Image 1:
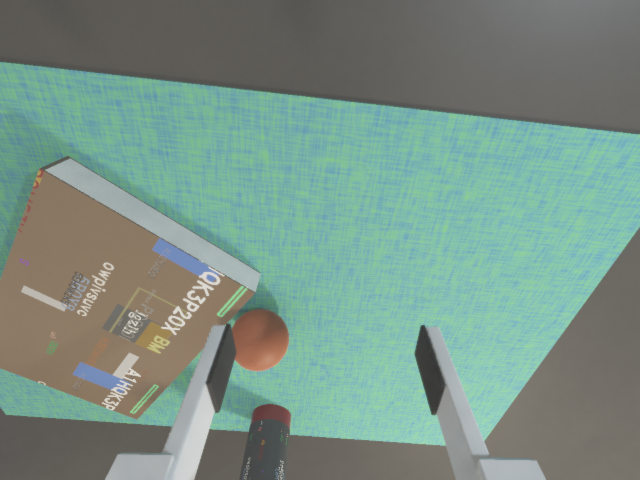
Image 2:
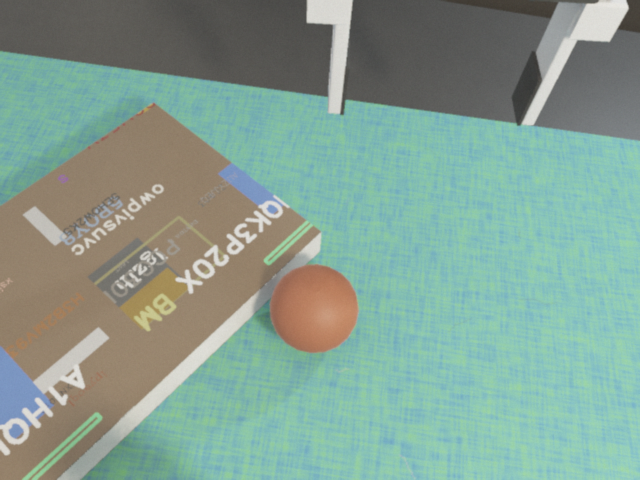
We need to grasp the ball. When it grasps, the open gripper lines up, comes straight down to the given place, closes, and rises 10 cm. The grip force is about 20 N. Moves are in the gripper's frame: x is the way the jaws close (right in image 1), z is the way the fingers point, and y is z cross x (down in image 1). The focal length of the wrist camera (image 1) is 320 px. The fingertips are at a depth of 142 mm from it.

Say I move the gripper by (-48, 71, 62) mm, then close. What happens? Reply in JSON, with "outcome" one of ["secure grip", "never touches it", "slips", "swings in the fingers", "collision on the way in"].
{"outcome": "secure grip"}
